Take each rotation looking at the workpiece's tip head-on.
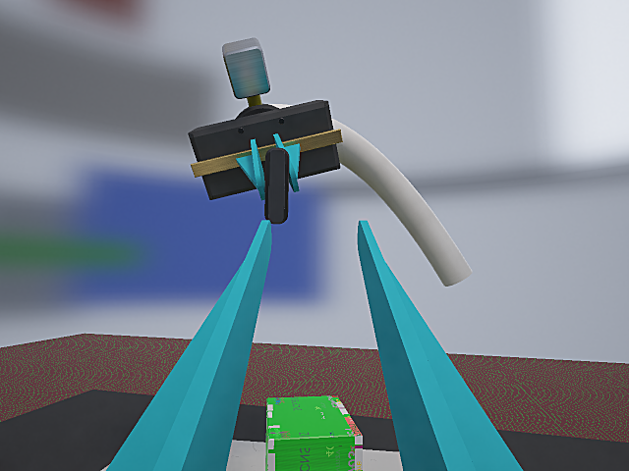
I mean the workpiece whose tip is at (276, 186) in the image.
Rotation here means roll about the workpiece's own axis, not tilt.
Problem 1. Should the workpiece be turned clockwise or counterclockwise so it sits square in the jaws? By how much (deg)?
counterclockwise, 16°
